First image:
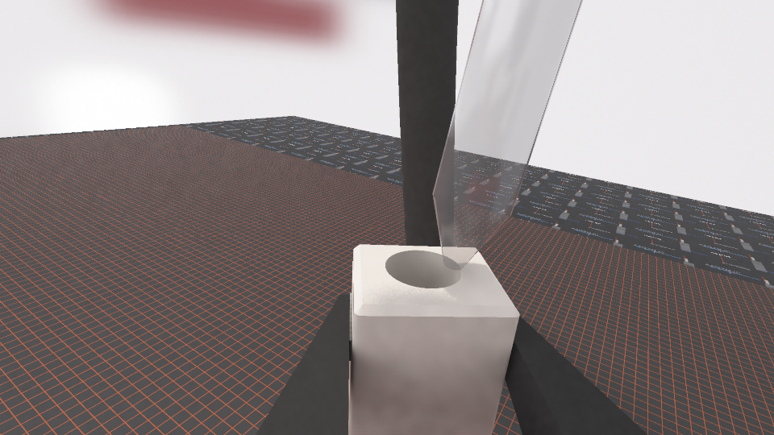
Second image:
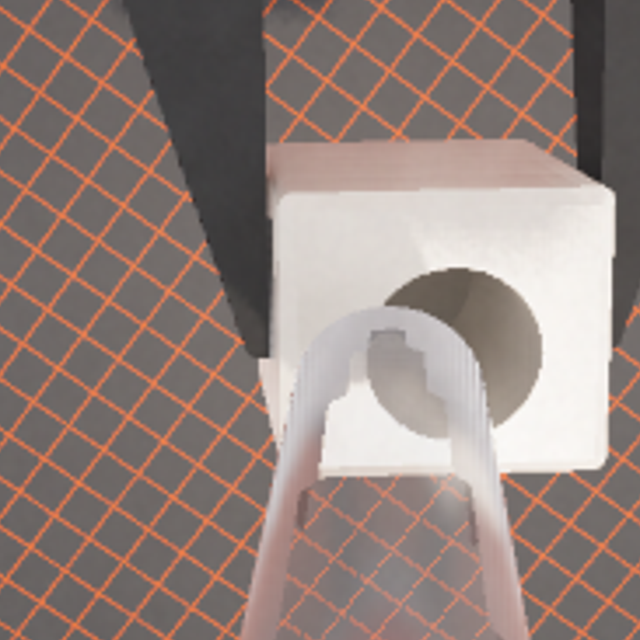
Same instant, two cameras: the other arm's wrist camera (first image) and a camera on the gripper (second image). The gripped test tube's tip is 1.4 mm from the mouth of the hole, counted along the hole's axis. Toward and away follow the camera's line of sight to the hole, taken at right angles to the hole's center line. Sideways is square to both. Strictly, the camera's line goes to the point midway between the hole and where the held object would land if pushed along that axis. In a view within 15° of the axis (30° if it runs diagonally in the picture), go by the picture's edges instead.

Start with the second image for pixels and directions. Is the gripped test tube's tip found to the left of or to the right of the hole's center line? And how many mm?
left, 7.6 mm
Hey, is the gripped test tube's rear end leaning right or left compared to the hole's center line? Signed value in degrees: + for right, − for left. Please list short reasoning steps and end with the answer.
Tip at [388, 353]
50 mm back along its center line: [386, 474]
If it were straight, that would be at [449, 465]
The difference has a component of 57.6 px left
At about 9.14 px/mm, that's 57.6 / 9.14 = 6.3 mm
Its rear end leans asin(6.3 / 50) = 7° that way, so its tip points right
Answer: -7
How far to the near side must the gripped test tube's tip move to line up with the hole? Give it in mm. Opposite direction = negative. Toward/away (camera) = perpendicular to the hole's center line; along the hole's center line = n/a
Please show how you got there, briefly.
The second image: tip at [388, 353], hole at [454, 355]
The first image: tip at [452, 265], hole at [423, 267]
Let g be the gap along the axis, d the offset away from the second image's camera, and s the offset to the right in the second image
s ≈ -7.6 mm
In the second image it looks -5.2 mm out along the axis: 0.3 g + 0.95 d + 0.05 s = -5.2
In the first image it looks 1.9 mm out along the axis: 0.88 g + 0.34 d - 0.33 s = 1.9
Solving: g = 1.4 mm, d = -5.5 mm
Answer: -5.5
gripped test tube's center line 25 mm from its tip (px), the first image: [474, 192]
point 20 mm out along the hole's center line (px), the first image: [430, 209]
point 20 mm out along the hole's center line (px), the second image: [480, 393]
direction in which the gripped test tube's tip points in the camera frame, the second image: [0.09, -0.24, 0.97]
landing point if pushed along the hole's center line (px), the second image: [387, 351]
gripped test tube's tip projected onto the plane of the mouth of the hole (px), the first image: [452, 269]
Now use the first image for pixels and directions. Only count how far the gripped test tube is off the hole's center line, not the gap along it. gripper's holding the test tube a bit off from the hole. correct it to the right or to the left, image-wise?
to the left
